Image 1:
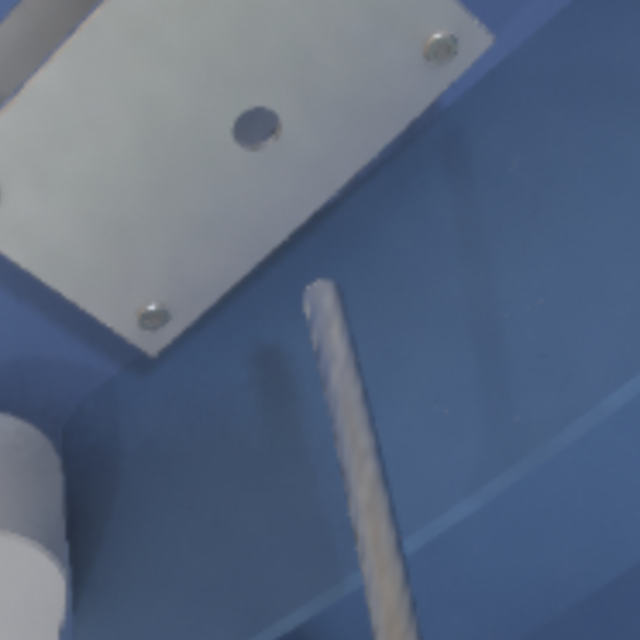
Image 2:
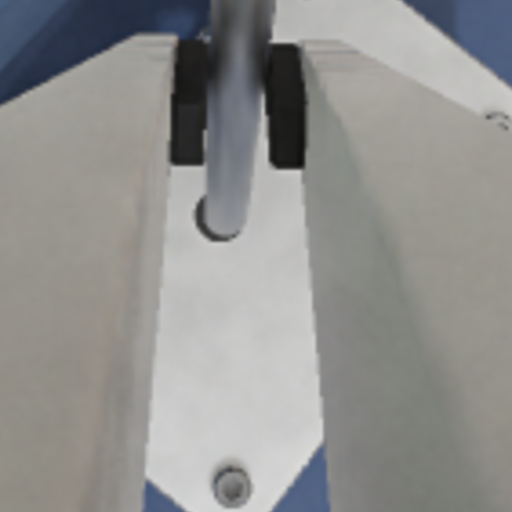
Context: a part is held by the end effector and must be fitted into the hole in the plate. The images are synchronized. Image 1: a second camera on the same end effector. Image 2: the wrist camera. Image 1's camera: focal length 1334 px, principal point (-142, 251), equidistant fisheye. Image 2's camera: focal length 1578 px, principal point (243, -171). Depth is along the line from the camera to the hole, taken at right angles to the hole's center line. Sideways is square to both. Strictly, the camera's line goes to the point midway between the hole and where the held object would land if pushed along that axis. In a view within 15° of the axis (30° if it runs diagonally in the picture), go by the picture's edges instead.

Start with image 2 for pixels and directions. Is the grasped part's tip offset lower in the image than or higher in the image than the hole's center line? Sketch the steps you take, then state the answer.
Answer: Tip at (226, 215), hole at (220, 215)
Gap along the axis ≈ 29.6 mm
Pushed straight in, it lands at (208, 197)
Its miss has a component of 18.6 px up in the image
Scale that way ≈ 8.77 px/mm
Offset = 18.6 / 8.77 = 2.1 mm
Answer: higher
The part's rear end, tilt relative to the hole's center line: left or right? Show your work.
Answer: Tip at (226, 215)
50 mm back along its center line: (239, 47)
If it were straight, that would be at (279, 270)
The difference has a component of 36.5 px left
At about 14.59 px/mm, that's 36.5 / 14.59 = 2.5 mm
Its rear end leans asin(2.5 / 50) = 3° that way, so its tip points right
Answer: left
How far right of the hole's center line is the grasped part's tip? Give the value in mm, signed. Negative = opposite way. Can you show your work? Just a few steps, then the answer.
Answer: Tip at (226, 215), hole at (220, 215)
Gap along the axis ≈ 29.6 mm
Pushed straight in, it lands at (208, 197)
Its miss has a component of 12.3 px left
Scale that way ≈ 8.59 px/mm
Offset = 12.3 / 8.59 = 1.4 mm
Answer: -1.4
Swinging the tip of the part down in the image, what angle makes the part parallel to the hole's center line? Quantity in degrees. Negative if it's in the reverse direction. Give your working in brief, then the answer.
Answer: Tip at (226, 215)
50 mm back along its center line: (239, 47)
If it were straight, that would be at (279, 270)
The difference has a component of 221.3 px up in the image
At about 14.85 px/mm, that's 221.3 / 14.85 = 14.9 mm
Its rear end leans asin(14.9 / 50) = 17° that way, so its tip points down in the image
Answer: -17
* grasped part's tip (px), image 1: (320, 289)
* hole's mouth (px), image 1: (257, 129)
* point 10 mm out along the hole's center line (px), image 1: (273, 172)
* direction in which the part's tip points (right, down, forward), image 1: [0.00, -0.78, 0.62]
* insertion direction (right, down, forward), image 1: [0.06, -0.56, 0.82]
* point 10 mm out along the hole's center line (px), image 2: (226, 222)
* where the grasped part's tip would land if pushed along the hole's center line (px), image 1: (266, 144)
